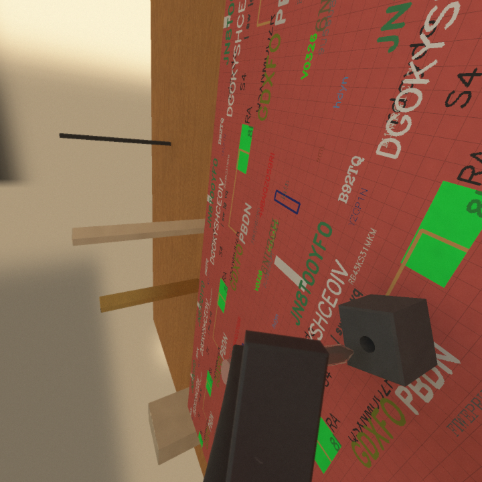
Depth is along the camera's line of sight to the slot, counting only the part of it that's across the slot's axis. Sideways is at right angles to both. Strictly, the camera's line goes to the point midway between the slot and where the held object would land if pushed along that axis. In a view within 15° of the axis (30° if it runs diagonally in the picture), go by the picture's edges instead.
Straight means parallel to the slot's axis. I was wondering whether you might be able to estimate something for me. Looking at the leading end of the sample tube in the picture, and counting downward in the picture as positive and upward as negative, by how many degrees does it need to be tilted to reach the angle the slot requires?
-9°
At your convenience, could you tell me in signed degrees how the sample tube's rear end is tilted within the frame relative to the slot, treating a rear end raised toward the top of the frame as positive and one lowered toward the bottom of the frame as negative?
+9°
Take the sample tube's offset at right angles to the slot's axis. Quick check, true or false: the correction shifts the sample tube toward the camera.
False
